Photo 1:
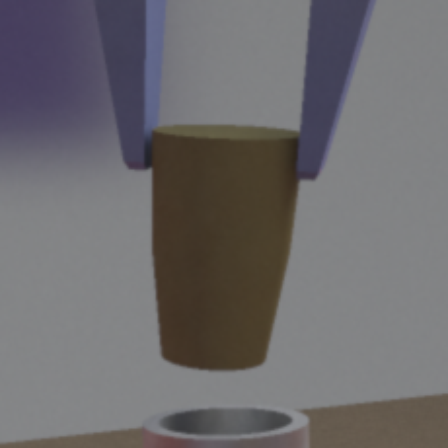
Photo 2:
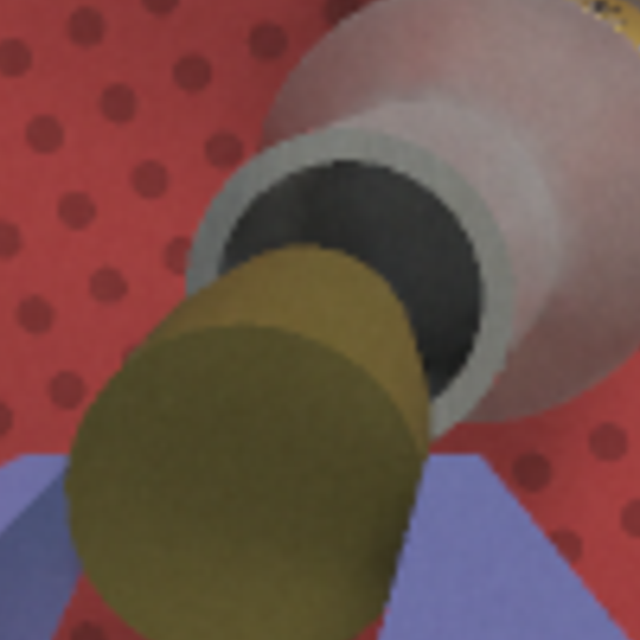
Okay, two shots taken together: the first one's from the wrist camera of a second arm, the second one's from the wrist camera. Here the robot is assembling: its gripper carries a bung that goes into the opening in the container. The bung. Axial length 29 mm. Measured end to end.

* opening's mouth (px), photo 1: [224, 420]
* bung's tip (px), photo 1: [213, 356]
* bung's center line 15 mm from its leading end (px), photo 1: [220, 246]
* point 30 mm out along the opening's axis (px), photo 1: [222, 202]
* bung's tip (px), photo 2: [305, 352]
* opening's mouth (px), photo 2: [349, 295]
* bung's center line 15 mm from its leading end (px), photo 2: [278, 419]
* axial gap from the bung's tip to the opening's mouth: 10 mm
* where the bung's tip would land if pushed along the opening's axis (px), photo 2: [333, 329]
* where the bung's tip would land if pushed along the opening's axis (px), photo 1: [214, 424]
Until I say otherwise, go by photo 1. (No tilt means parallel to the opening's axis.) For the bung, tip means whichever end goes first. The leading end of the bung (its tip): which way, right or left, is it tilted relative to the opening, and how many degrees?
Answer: Left, 5°
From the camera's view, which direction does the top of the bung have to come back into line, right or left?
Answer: Left
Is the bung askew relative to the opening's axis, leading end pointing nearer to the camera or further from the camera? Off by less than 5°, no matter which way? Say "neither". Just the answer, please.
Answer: further
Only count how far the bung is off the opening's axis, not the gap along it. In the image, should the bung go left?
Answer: No
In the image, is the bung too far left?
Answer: Yes
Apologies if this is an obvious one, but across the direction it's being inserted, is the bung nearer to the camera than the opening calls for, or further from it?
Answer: nearer
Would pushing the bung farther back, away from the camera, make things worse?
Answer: No
